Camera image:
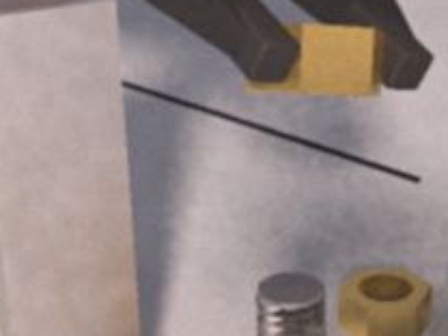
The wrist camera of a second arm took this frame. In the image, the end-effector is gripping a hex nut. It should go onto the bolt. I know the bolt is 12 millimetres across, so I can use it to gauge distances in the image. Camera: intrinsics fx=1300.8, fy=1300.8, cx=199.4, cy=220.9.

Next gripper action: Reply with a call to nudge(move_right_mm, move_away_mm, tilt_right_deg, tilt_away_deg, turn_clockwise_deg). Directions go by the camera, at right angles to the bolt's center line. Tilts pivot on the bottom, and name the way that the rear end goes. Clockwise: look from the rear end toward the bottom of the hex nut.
nudge(-4.0, 0.1, -4, -21, 0)
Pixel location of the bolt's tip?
(290, 287)
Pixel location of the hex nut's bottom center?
(313, 94)
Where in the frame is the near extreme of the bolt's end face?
(290, 305)
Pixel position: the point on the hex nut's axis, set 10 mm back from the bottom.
(317, 29)
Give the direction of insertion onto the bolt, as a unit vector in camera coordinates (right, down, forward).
[0.04, 0.89, 0.45]
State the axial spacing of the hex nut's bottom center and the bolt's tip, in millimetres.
34.5 mm
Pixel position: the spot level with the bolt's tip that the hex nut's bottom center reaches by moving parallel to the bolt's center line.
(314, 288)
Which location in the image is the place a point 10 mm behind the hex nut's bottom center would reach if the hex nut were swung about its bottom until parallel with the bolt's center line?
(313, 32)
